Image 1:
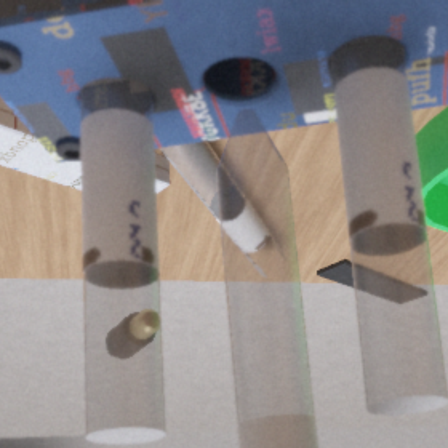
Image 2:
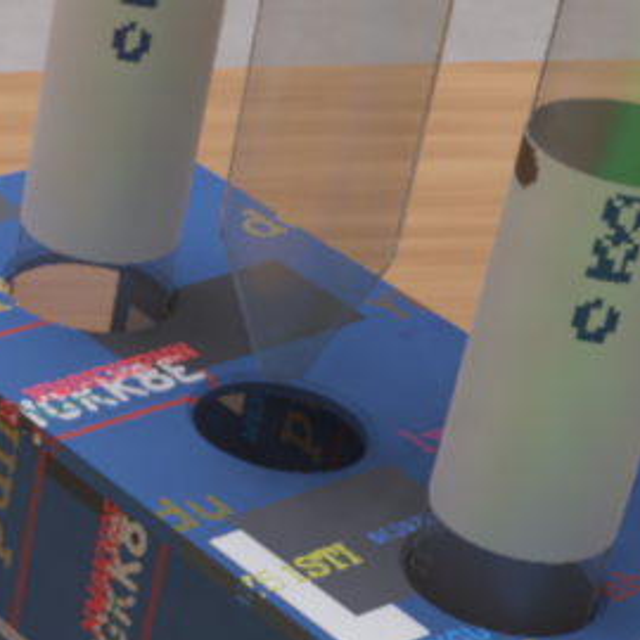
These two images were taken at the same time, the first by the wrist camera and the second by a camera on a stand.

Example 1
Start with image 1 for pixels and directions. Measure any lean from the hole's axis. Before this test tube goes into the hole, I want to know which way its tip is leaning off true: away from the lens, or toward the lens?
Toward the lens
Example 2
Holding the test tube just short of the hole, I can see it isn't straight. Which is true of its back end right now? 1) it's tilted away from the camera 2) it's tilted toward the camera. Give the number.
1
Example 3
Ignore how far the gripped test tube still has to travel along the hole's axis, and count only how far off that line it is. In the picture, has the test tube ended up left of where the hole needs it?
No
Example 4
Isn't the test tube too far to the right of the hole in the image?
Yes
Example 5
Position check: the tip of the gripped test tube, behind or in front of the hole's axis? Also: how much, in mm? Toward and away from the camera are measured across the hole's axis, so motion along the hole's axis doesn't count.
behind, 1.7 mm
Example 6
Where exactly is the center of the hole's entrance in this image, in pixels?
(240, 82)
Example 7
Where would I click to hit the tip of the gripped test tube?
(246, 113)
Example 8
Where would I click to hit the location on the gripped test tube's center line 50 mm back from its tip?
(273, 394)
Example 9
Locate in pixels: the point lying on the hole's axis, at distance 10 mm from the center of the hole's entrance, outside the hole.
(243, 133)
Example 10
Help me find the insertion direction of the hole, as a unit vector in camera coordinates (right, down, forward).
[-0.08, -0.97, 0.25]
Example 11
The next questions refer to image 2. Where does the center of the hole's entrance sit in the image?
(281, 420)
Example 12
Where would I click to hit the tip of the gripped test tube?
(280, 370)
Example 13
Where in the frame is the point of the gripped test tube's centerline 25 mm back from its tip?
(344, 56)
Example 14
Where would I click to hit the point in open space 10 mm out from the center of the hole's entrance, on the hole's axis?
(308, 302)
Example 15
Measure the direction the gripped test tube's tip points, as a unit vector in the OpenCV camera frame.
[-0.04, 0.80, 0.60]
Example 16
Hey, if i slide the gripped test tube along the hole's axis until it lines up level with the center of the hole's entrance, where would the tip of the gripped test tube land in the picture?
(267, 429)
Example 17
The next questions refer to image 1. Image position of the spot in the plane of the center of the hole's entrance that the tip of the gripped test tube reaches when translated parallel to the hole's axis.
(244, 88)
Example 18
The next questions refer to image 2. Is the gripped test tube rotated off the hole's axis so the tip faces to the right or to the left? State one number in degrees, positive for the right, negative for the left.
1
